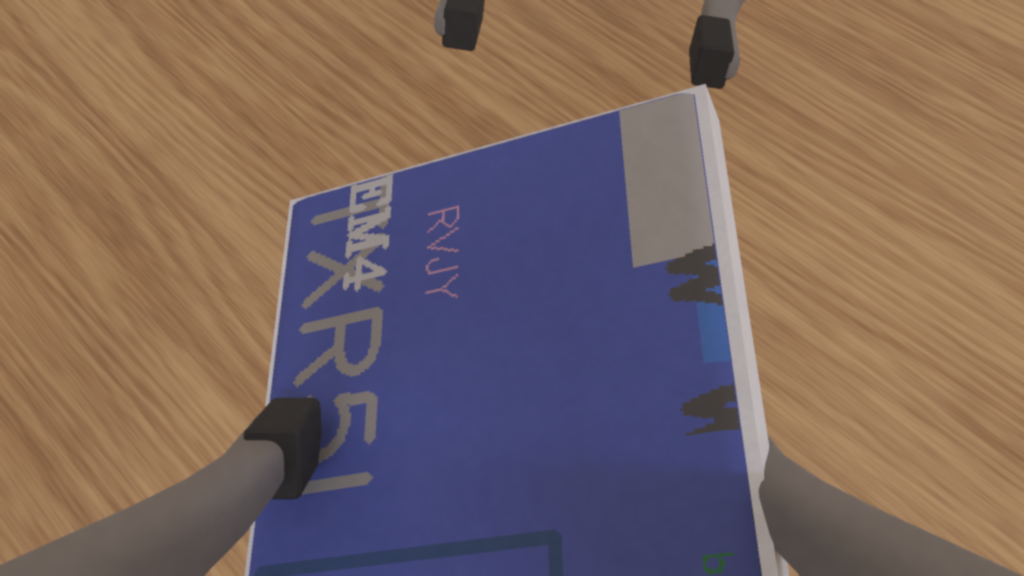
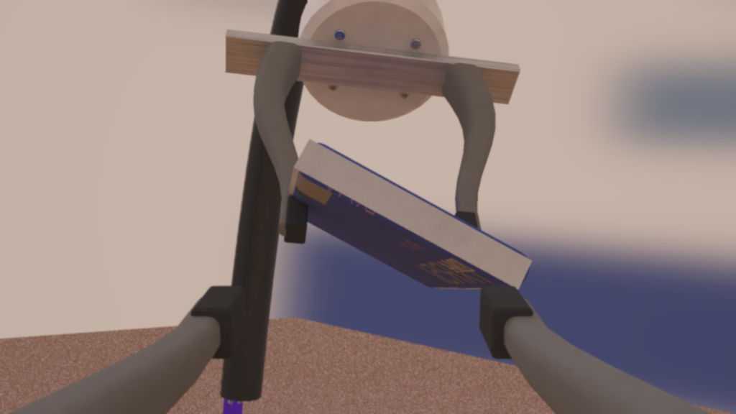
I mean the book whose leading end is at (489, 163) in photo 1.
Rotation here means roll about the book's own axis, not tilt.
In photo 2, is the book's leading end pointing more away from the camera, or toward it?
toward

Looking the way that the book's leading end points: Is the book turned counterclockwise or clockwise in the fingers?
counterclockwise

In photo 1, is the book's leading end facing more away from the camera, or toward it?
away
